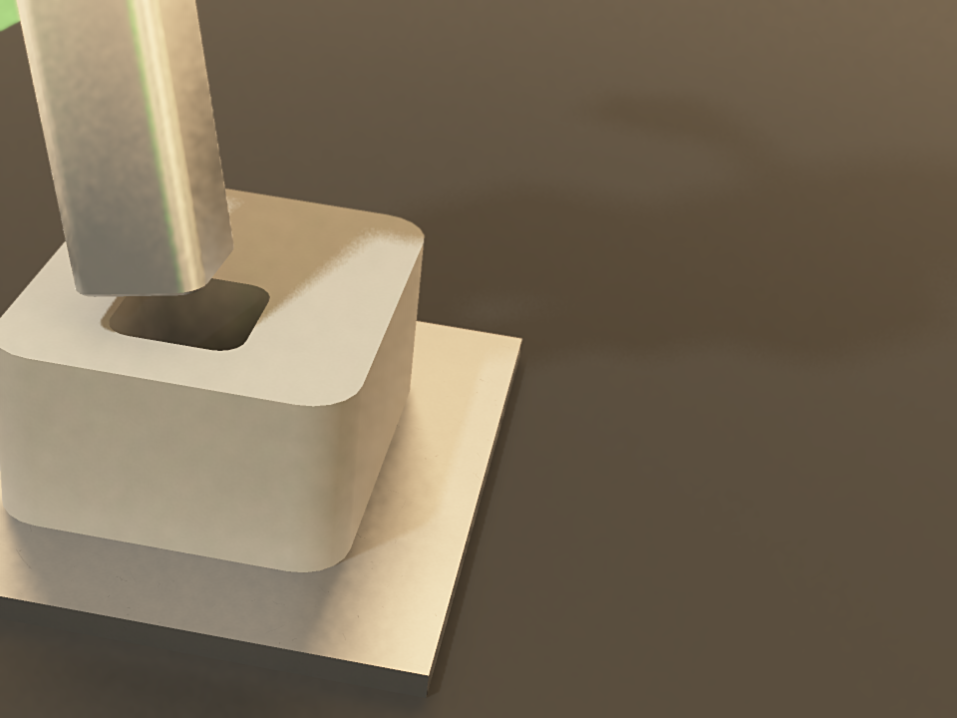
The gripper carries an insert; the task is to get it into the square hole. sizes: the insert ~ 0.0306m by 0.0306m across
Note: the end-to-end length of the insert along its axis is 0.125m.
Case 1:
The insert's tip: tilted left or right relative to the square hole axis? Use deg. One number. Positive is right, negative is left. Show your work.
Tip at (157, 270)
50 mm back along its center line: (117, 54)
If it were straight, that would be at (157, 62)
The difference has a component of 40.0 px left
At about 4.8 px/mm, that's 40.0 / 4.8 = 8.3 mm
Its top leans asin(8.3 / 50) = 10° that way, so its tip points right
Final answer: 10
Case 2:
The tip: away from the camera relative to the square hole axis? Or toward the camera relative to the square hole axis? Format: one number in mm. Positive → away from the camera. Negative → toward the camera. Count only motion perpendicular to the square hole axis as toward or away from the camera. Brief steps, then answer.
Tip at (157, 270), square hole at (191, 309)
Gap along the axis ≈ 12.1 mm
Pushed straight in, it lands at (157, 317)
Its miss has a component of 8.0 px toward the camera
Scale that way ≈ 2.16 px/mm
Offset = 8.0 / 2.16 = 3.7 mm
Final answer: -3.7
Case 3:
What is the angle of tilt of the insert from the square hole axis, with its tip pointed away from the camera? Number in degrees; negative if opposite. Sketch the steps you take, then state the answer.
If it were straight, the insert would be seen about 61° from end-on
It's seen about 69° from end-on
Its top leans 69 - 61 = 8° away from the camera, so its tip points toward the camera
Final answer: -8
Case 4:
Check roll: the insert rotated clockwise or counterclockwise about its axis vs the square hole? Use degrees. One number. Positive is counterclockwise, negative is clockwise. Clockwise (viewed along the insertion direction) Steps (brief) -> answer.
Across its tip, its midline runs from (97, 272) to (217, 269)
Matched to the square hole, that would run from (97, 272) to (217, 269)
So it's rolled about 0°
Final answer: 0
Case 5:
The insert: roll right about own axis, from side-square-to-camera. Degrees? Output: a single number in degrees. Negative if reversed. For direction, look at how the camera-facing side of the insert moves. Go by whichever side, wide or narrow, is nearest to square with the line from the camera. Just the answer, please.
-23
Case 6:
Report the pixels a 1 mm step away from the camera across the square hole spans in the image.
2.1
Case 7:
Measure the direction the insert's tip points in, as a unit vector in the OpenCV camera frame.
[0.09, 0.90, 0.42]
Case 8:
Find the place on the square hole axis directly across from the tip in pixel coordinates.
(191, 263)
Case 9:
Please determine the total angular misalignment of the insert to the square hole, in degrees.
12 deg
